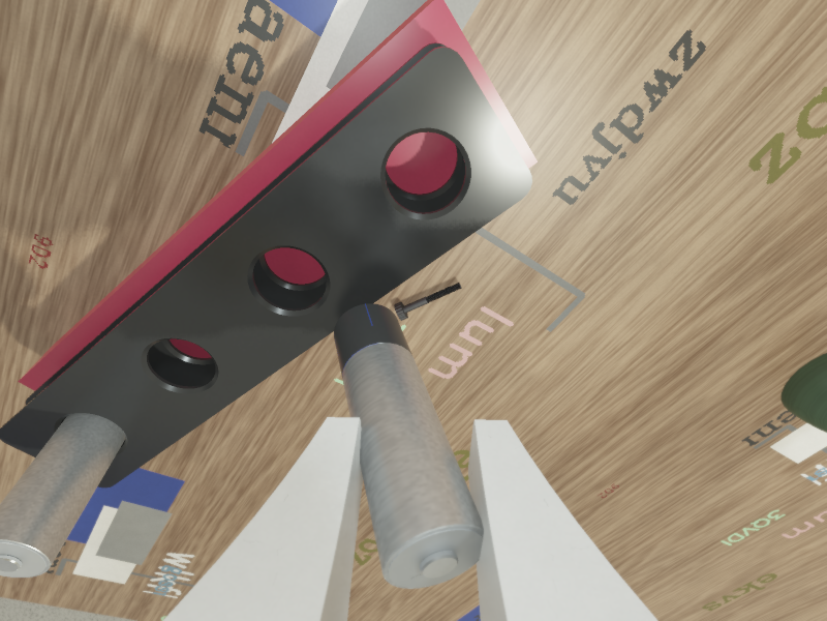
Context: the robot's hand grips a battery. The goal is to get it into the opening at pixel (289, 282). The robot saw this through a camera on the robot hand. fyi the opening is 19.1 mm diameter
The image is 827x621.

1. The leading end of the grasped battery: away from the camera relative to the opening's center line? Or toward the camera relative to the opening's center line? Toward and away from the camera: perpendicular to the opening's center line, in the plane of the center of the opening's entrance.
Away

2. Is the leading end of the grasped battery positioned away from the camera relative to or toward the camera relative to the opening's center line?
Away

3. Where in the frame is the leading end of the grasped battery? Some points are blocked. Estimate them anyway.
[366, 330]

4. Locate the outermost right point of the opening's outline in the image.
[325, 288]

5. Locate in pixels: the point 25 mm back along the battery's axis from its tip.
[385, 392]

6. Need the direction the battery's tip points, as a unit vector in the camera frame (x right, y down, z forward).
[-0.26, -0.56, 0.79]

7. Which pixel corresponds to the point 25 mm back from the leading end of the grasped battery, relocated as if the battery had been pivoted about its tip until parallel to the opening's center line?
[364, 394]

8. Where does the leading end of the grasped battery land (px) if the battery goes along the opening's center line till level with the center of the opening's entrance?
[366, 323]

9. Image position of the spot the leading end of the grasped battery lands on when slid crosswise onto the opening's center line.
[287, 289]
